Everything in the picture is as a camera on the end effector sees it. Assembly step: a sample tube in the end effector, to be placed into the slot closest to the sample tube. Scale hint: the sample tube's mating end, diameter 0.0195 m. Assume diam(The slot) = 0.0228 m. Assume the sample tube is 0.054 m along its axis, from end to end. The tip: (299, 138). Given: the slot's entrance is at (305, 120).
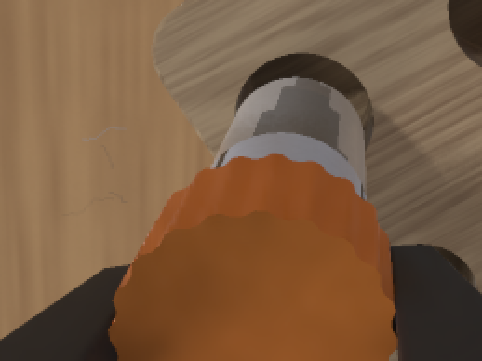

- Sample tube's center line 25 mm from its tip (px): (285, 205)
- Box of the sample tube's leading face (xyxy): [239, 82, 357, 192]
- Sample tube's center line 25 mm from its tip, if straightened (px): (285, 204)
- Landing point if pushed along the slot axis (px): (304, 113)
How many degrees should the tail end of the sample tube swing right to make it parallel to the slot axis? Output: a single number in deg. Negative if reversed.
0.0
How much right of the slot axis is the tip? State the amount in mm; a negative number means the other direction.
-0.4
